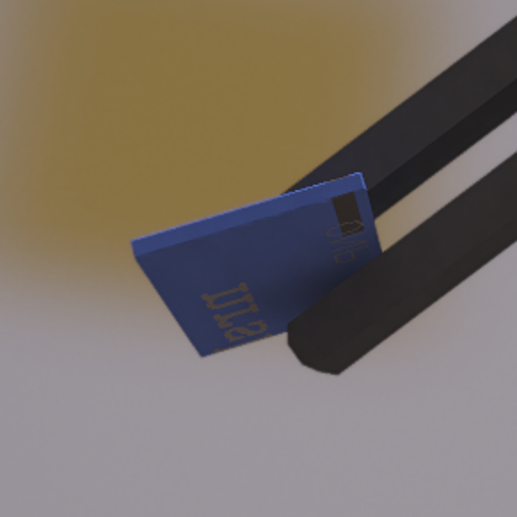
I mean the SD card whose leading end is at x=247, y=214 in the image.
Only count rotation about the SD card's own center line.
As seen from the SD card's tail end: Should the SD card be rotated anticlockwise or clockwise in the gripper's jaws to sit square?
clockwise
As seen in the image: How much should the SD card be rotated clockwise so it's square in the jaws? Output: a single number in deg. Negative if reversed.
-19
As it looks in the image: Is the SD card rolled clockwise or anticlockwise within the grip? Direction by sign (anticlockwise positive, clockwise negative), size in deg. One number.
-19
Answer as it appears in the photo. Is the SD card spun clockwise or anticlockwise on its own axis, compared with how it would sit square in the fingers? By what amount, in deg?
19° clockwise
